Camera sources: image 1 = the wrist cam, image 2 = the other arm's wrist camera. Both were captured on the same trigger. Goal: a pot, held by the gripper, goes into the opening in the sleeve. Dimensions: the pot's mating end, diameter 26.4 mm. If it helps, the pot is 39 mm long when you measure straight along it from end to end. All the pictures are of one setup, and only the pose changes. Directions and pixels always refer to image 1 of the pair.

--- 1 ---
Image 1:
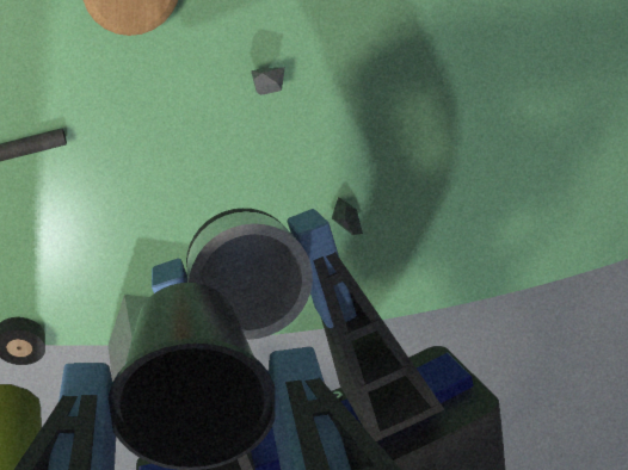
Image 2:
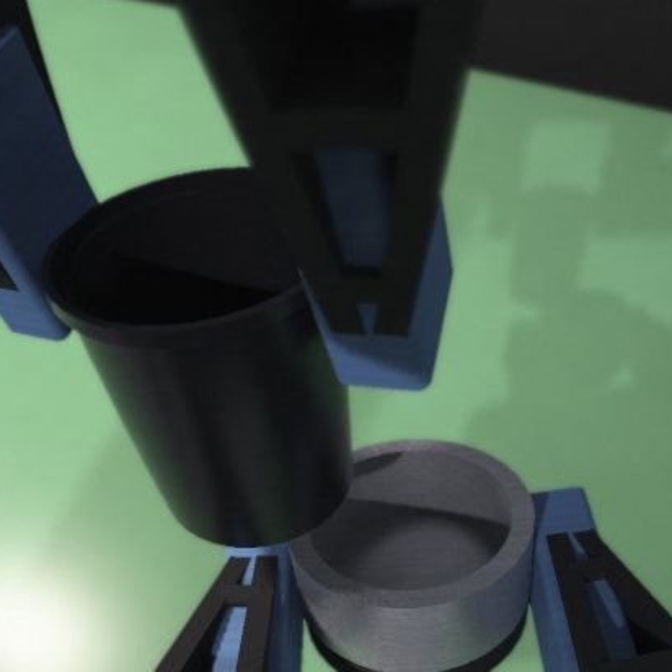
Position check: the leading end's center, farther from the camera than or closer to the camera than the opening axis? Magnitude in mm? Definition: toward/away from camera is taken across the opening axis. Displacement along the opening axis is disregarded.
3.5 mm farther
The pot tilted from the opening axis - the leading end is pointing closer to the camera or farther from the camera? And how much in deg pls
6° closer
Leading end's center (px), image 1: [186, 325]
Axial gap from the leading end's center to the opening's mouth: 10.8 mm

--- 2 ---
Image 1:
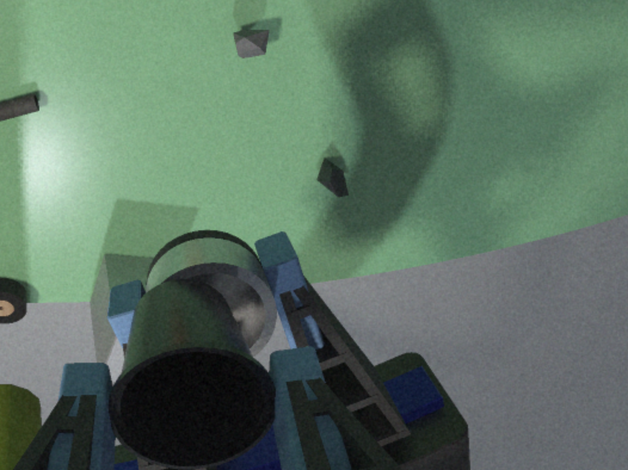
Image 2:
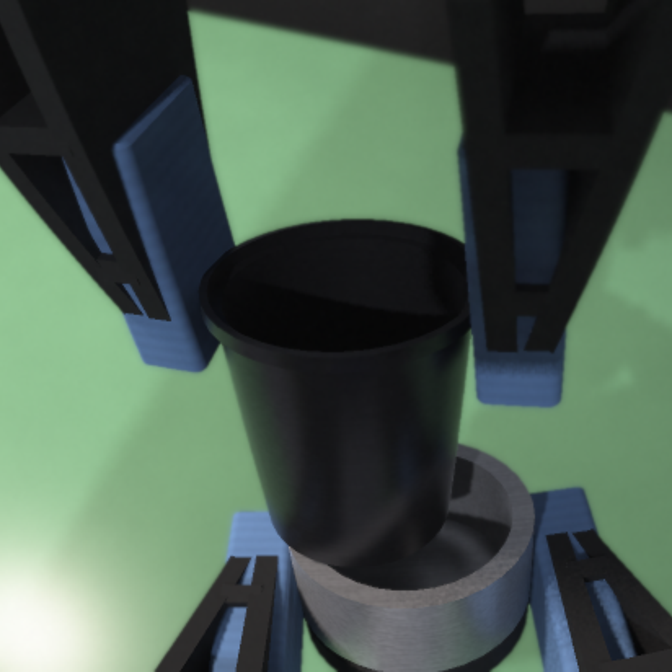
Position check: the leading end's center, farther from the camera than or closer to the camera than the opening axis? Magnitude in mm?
1.0 mm closer
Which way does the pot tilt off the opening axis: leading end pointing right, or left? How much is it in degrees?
2° left
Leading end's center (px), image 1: [182, 321]
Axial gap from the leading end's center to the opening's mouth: 0.6 mm
